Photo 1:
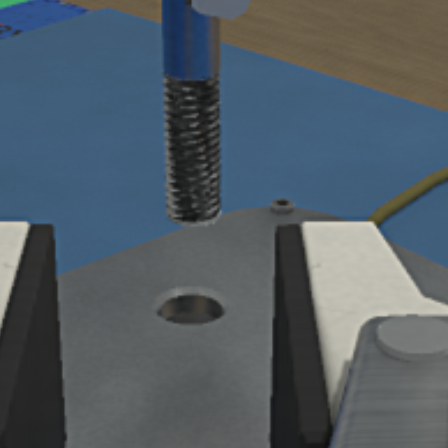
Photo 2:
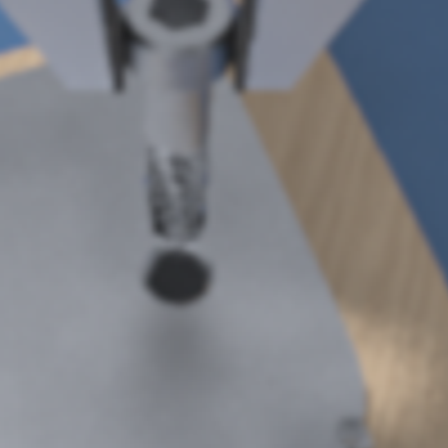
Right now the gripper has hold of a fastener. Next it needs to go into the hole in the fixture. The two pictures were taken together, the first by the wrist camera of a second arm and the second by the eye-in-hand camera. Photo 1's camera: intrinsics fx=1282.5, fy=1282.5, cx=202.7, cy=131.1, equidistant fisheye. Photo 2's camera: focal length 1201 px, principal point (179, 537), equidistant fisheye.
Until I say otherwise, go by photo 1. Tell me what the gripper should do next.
It's lined up and straight, so push it straight in.
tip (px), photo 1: (193, 215)
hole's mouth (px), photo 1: (191, 305)
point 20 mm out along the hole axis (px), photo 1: (189, 182)
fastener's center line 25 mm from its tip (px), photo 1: (191, 47)
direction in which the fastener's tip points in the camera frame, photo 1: [0.01, 0.92, 0.38]
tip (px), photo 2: (176, 222)
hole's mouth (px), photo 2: (178, 272)
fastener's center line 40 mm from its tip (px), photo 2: (179, 30)
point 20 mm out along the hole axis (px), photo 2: (178, 199)
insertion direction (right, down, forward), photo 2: [0.00, 0.29, 0.96]
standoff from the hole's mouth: 15 mm
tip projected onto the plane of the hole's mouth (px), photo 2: (176, 275)
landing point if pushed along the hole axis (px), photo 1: (194, 305)
